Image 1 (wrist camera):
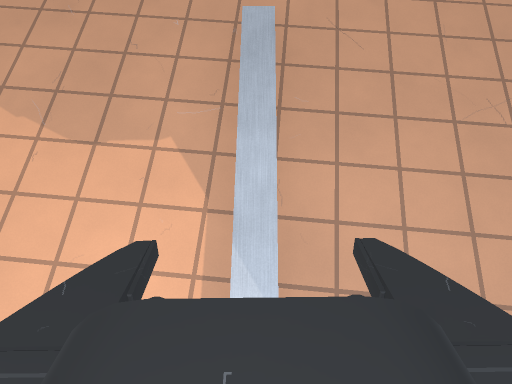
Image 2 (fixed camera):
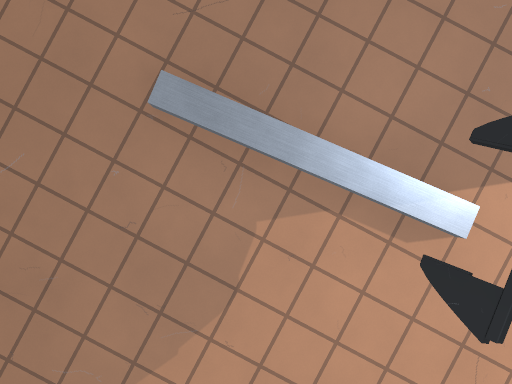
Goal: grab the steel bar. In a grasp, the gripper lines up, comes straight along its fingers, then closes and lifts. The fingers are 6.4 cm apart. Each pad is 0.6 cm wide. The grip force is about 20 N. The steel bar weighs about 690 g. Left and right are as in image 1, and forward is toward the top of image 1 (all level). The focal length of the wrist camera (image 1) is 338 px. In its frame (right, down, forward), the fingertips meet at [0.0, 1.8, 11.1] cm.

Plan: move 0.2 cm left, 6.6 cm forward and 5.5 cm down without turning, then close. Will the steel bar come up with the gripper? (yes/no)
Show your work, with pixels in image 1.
Open fingertips: [194, 154] and [310, 153]
Their height above the table: 1.5 cm
Way in: clear.
The fingers overlap it by 1.0 cm from their tips.
Width at the pads: 2.2 cm
Once gripped, the pads press on it head-on.
Weight: about 690 g
Center of mass: [256, 152]
The pads can hold that.
Answer: yes

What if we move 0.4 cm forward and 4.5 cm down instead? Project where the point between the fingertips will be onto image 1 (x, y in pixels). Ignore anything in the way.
[256, 262]

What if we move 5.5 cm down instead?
[256, 275]

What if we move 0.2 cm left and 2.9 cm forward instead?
[251, 166]

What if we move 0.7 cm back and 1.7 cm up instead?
[255, 255]
